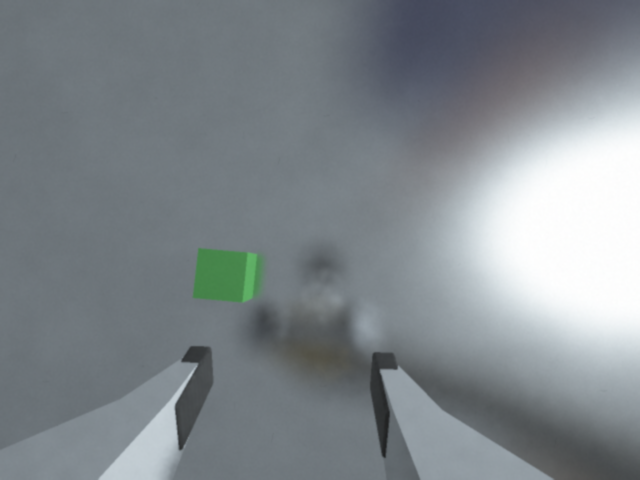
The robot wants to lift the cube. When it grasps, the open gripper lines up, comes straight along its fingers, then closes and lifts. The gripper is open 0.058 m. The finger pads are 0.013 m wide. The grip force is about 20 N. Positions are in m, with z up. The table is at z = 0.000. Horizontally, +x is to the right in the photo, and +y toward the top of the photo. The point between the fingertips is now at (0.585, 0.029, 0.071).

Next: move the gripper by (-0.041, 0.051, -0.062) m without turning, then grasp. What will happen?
It's held firmly, and lifts cleanly.
